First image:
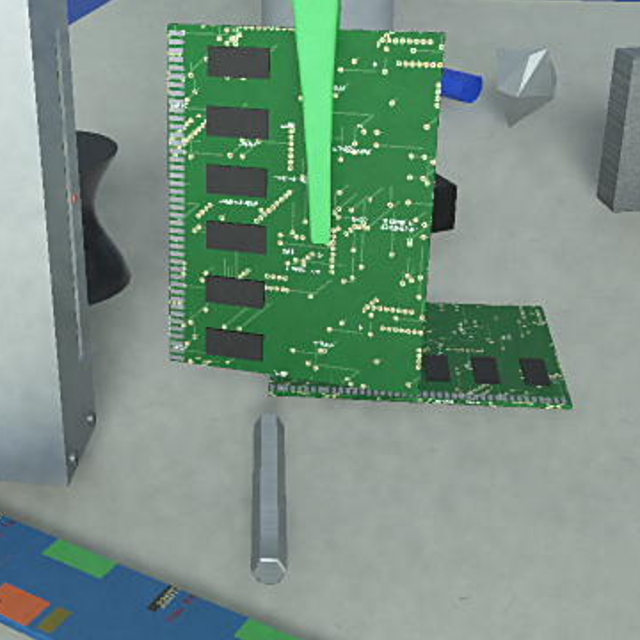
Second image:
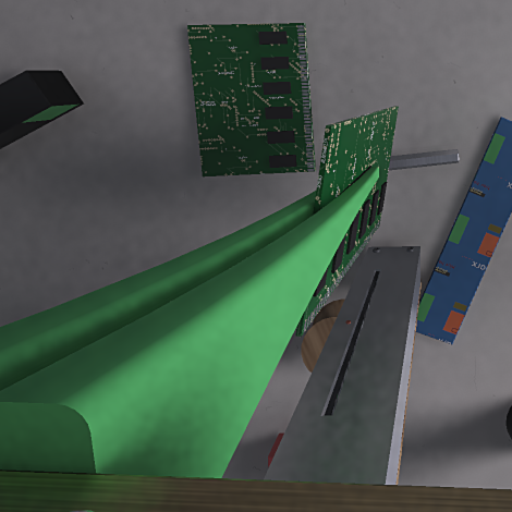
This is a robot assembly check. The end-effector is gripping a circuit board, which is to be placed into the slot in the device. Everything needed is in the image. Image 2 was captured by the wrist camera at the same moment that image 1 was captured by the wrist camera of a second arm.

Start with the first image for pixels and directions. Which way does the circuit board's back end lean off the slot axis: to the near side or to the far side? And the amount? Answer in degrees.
8 degrees to the near side
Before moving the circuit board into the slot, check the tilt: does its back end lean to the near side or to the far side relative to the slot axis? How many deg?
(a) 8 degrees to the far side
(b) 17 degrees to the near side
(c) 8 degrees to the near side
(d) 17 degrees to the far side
c
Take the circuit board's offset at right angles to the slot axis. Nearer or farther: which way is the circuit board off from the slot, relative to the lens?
Farther
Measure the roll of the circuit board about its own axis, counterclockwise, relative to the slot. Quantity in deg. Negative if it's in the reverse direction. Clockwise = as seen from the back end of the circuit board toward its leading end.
-5
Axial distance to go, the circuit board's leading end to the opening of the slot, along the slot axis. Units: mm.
24 mm
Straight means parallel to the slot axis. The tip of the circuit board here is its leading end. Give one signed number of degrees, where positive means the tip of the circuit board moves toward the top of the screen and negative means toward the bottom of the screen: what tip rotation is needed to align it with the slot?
-3
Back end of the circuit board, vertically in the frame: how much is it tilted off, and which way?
3°, down
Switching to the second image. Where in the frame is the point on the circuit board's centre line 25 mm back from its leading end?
[358, 206]
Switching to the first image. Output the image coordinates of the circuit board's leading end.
[169, 199]
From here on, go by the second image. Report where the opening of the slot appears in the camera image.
[359, 322]
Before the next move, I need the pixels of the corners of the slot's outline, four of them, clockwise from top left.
[375, 271], [379, 271], [332, 408], [325, 409]
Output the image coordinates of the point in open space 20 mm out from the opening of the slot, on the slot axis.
[359, 275]
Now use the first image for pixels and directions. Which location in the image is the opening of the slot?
[69, 204]
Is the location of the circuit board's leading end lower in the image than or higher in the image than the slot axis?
higher
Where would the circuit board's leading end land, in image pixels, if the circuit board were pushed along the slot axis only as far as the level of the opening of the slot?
[73, 196]
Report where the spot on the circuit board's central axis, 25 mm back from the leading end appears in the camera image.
[268, 208]
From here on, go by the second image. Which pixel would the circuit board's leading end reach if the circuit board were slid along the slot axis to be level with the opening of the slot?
[349, 323]
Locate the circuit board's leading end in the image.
[349, 266]
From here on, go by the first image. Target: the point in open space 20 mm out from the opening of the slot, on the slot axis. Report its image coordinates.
[148, 207]
